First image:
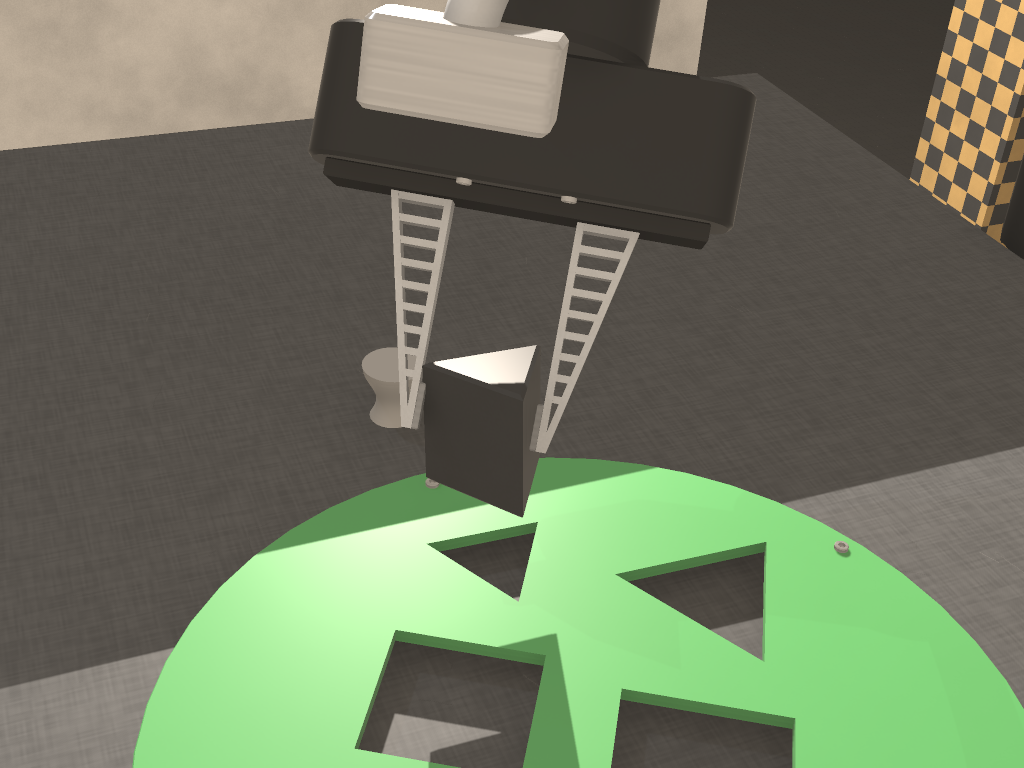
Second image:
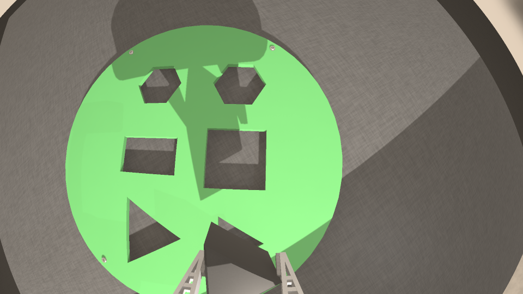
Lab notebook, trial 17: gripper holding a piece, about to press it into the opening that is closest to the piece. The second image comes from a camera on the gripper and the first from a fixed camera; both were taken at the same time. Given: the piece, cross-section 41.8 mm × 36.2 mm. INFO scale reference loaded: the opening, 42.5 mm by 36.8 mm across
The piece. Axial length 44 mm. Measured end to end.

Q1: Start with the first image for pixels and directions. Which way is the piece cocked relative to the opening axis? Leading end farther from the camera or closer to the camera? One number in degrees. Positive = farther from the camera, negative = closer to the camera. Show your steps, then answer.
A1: If it were straight, the piece would be seen about 51° from end-on
It's seen about 60° from end-on
Its rear end leans 60 - 51 = 9° farther from the camera, so its leading end points closer to the camera
Answer: -9
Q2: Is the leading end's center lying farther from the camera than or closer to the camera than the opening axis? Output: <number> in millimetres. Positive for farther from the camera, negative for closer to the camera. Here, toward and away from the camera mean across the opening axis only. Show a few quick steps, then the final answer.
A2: The first image: leading end at x=496, y=485, opening at x=494, y=554
The second image: leading end at x=230, y=251, opening at x=232, y=242
Let g be the gap along the axis, d the offset away from the first image's camera, and s the offset to the right in the first image
s ≈ -1.0 mm
In the first image it looks 23.2 mm out along the axis: 0.74 g + 0.67 d = 23.2
In the second image it looks 6.0 mm out along the axis: 0.23 g + 0.89 d + 0.41 s = 6.0
Solving: g = 32.4 mm, d = -1.2 mm
Answer: -1.2
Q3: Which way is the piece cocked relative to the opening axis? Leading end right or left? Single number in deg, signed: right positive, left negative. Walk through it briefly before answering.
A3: Leading end at x=496, y=485
30 mm back along its center line: x=495, y=406
If it were straight, that would be at x=501, y=413
The difference has a component of 6.0 px left
At about 3.07 px/mm, that's 6.0 / 3.07 = 2.0 mm
Its rear end leans asin(2.0 / 30) = 4° that way, so its leading end points right
Answer: 4
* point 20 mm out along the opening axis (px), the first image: x=497, y=511
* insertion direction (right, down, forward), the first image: [-0.06, 0.82, 0.57]
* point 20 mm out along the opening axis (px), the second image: x=230, y=248
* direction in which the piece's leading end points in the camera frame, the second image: [-0.14, 0.08, 0.99]
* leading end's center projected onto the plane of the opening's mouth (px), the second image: x=233, y=241
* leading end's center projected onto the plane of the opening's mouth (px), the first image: x=491, y=556
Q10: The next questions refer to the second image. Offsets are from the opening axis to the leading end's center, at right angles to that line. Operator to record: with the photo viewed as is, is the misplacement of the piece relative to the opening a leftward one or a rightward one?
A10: Rightward
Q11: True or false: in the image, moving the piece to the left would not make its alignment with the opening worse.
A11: True
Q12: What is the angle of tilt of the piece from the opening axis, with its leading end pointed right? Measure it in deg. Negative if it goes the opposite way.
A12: -5
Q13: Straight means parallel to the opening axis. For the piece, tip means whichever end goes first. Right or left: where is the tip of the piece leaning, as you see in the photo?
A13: left
